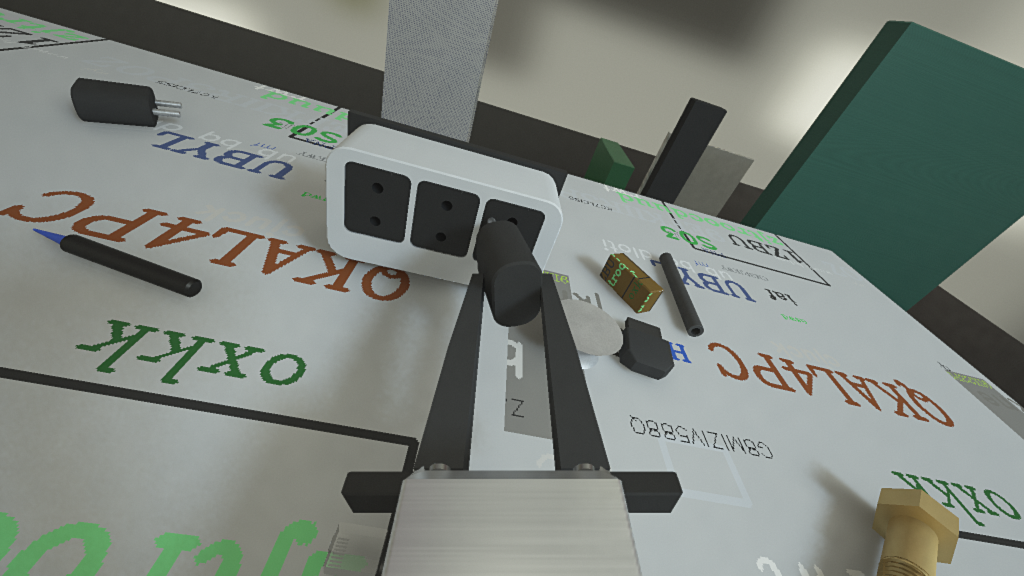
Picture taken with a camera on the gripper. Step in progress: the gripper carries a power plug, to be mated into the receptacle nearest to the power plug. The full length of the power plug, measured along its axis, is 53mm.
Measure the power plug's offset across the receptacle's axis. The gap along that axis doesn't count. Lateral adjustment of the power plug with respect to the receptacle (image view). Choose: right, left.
Right
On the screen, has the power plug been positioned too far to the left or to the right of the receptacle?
It has been positioned too far to the left.
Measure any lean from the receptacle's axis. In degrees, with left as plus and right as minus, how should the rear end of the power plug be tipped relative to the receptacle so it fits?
+15°
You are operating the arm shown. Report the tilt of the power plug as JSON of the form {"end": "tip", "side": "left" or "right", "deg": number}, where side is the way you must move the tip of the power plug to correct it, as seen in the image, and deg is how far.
{"end": "tip", "side": "right", "deg": 15}
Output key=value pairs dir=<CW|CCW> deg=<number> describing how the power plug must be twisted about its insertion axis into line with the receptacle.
dir=CW deg=16
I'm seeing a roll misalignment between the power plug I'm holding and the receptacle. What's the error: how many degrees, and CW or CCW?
16° CCW
